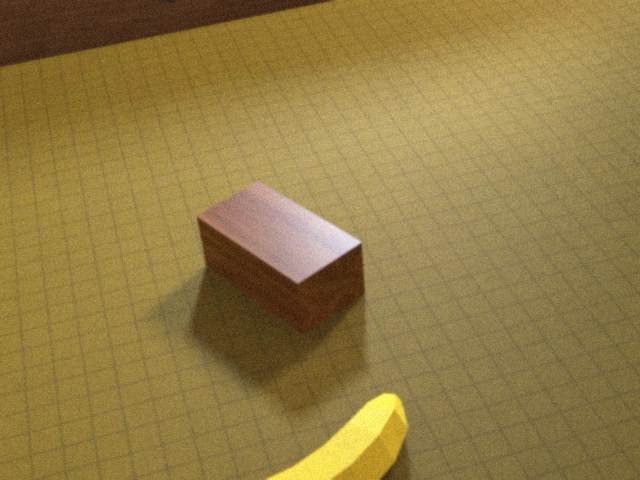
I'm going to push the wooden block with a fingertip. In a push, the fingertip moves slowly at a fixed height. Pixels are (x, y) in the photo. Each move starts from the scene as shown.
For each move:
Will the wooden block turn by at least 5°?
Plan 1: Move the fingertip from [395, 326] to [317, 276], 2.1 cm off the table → No.
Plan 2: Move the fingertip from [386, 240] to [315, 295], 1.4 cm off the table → Yes.
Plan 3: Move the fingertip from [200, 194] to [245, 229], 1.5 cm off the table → No.
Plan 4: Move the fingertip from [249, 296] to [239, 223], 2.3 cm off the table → Yes.
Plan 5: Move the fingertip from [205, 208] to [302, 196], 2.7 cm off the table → Yes.
